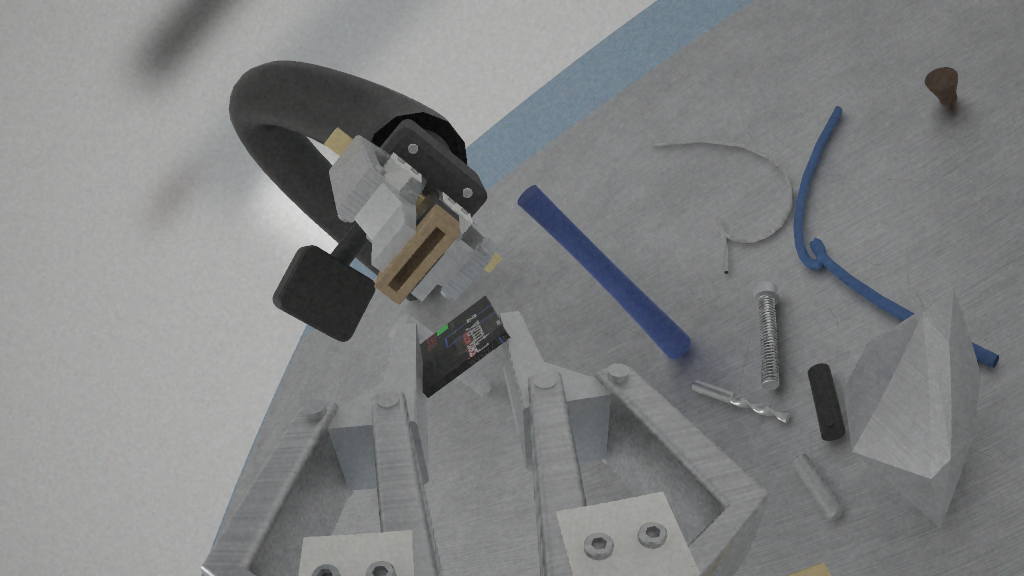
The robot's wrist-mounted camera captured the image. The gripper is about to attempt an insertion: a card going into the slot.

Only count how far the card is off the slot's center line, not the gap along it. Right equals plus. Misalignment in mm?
12.5 mm
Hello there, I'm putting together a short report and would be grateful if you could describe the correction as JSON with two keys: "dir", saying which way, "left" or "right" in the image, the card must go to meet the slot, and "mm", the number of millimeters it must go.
{"dir": "left", "mm": 12.5}
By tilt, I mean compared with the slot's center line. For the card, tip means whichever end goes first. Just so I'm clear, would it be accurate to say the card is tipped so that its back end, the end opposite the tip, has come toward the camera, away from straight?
Yes
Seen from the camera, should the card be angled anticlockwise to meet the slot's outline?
Yes
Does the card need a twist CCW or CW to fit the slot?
It needs a 14° twist CCW.
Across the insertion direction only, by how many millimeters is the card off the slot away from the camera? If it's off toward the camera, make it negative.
+8.5 mm
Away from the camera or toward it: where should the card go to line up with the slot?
Toward it
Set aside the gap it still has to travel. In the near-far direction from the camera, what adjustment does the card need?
Move it nearer the camera.
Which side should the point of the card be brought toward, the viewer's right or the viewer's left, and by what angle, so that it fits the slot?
The viewer's right, 4°
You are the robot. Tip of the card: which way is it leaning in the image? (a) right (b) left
b
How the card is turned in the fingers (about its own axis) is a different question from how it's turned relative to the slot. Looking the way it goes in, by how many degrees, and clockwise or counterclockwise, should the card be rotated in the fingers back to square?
It should be rotated 30° clockwise back to square.
